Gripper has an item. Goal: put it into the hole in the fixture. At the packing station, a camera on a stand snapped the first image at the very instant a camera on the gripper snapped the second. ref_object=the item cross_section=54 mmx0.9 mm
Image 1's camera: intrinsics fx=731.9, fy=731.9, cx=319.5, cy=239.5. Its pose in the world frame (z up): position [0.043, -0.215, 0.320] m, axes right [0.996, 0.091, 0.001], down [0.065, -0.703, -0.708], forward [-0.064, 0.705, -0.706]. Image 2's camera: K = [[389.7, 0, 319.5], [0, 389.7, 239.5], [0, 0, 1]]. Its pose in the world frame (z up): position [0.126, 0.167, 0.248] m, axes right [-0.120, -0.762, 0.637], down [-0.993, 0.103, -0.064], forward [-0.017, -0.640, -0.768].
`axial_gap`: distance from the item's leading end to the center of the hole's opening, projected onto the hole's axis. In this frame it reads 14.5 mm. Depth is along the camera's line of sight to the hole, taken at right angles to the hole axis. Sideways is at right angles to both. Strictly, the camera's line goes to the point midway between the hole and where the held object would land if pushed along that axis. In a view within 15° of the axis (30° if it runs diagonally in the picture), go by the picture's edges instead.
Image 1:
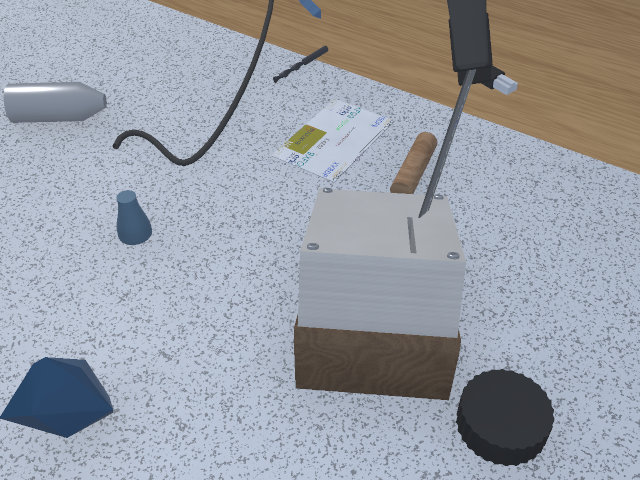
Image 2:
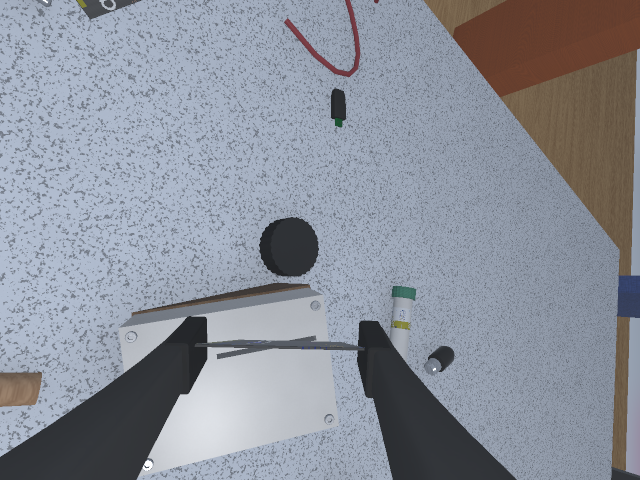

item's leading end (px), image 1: (423,213)
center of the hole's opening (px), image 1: (411,233)
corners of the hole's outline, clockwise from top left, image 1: (407,217), (412,217), (416,253), (410,253)
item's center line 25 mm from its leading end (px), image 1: (440,165)
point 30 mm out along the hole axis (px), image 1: (416,177)
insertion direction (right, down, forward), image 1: [-0.04, 0.94, 0.34]
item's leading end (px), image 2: (290,341)
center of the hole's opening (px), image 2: (268,346)
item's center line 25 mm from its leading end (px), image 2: (288,342)
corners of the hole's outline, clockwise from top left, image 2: (216,354), (315,335), (316,340), (217,359)
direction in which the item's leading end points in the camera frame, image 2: [-0.04, 0.23, 0.97]
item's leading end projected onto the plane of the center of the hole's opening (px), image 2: (285,335)
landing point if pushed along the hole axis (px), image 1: (421,241)
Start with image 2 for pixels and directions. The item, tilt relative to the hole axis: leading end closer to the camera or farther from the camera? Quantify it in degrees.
17° farther
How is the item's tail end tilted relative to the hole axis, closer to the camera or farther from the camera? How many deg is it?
17° closer
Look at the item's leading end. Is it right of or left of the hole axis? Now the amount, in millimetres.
11.4 mm right
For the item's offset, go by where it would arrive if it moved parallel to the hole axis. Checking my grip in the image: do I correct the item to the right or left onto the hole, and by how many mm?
Left, 11.4 mm
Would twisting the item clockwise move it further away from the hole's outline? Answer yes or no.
Yes
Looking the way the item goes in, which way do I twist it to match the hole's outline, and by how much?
Counterclockwise, 10°
